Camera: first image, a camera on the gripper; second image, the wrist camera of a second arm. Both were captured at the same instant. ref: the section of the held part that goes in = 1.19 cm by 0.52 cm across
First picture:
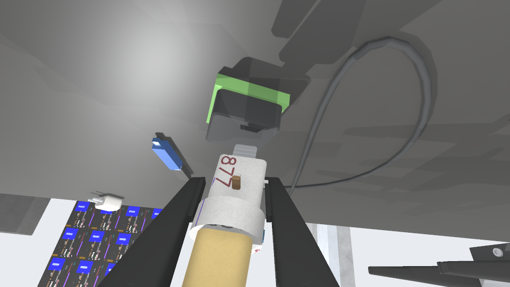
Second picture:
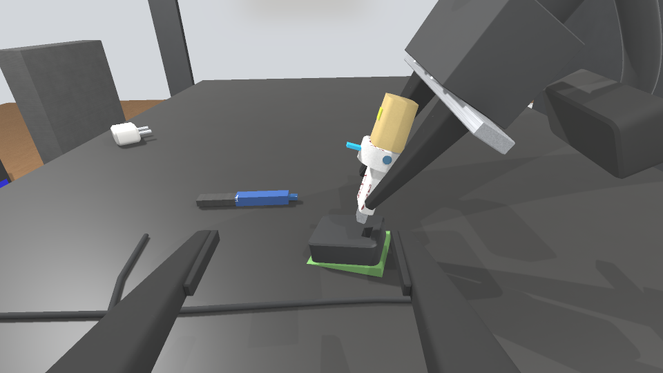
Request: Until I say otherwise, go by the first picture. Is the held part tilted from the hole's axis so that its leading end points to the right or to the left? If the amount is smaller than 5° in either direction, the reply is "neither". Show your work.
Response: Leading end at (246, 148)
50 mm back along its center line: (225, 238)
If it were straight, that would be at (230, 247)
The difference has a component of 5.6 px to the left
At about 2.33 px/mm, that's 5.6 / 2.33 = 2.4 mm
Its back end leans asin(2.4 / 50) = 3° that way, so its leading end points to the right
Answer: neither
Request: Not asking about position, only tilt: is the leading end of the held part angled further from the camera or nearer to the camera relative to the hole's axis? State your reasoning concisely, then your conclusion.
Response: If it were straight, the held part would be seen about 70° from end-on
It's seen about 47° from end-on
Its back end leans 70 - 47 = 23° nearer to the camera, so its leading end points further from the camera
Answer: further
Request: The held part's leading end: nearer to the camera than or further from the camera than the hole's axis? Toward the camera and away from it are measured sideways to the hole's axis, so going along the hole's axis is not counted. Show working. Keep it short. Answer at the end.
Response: The first picture: leading end at (246, 148), hole at (250, 129)
The second picture: leading end at (359, 219), hole at (367, 231)
Let g be the gap along the axis, d the offset away from the first picture's camera, and s the offset to the right in the first picture
s ≈ -0.5 mm
In the first picture it looks 10.4 mm out along the axis: 0.91 g + 0.41 d = 10.4
In the second picture it looks -3.6 mm across the axis (right is positive): -1.0 d - 0.07 s = -3.6
Solving: g = 9.8 mm, d = 3.6 mm
Answer: further
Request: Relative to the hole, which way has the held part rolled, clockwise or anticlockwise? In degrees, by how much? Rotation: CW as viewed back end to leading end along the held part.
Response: 17° anticlockwise
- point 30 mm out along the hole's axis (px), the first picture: (241, 183)
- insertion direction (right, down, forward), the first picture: [0.13, -0.93, 0.35]
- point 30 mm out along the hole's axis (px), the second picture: (361, 190)
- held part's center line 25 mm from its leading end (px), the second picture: (371, 184)
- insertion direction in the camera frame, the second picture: [0.15, 0.90, 0.42]
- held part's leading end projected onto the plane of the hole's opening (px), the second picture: (361, 232)
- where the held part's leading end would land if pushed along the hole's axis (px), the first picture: (249, 131)
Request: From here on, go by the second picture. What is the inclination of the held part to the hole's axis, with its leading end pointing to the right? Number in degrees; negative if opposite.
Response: -24
